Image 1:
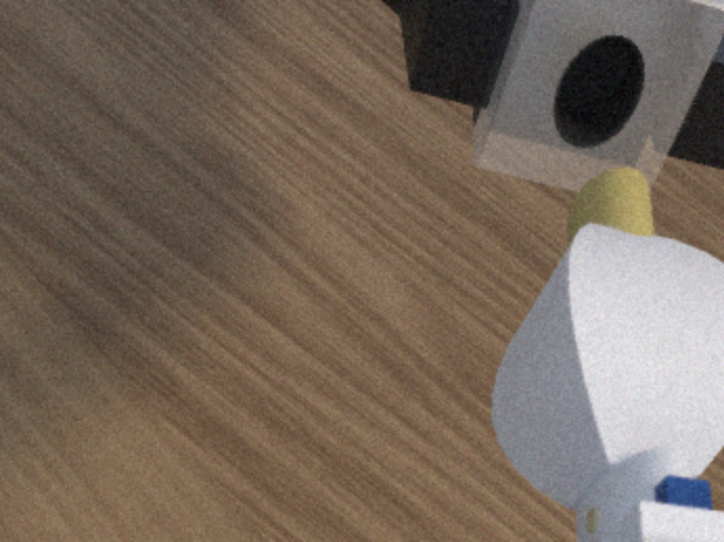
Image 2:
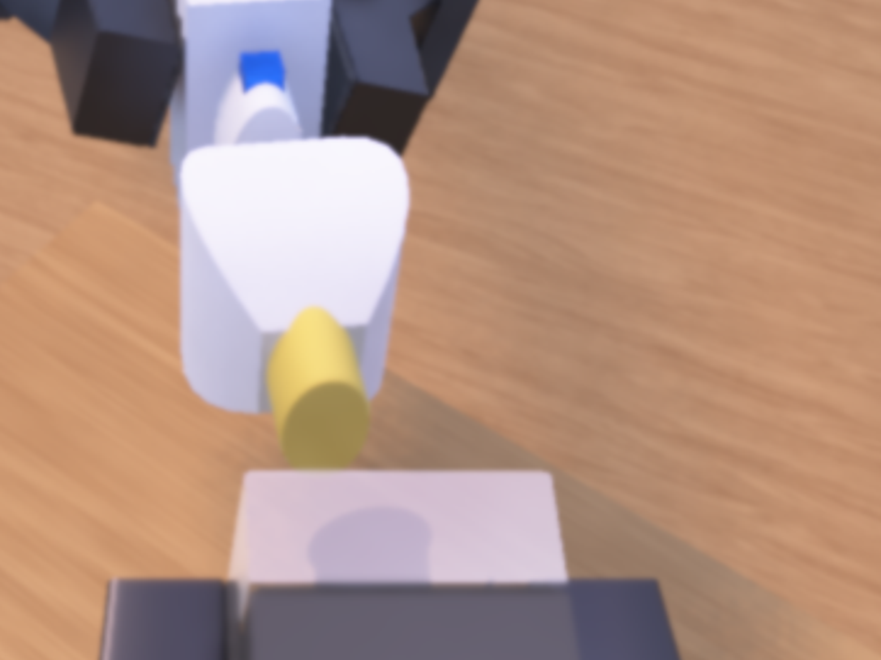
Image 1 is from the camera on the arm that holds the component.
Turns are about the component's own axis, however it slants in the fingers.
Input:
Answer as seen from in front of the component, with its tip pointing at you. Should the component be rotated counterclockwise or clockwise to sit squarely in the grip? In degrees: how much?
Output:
Clockwise, 17 deg

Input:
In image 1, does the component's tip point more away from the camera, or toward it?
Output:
Away

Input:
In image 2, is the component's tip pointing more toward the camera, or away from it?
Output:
Toward
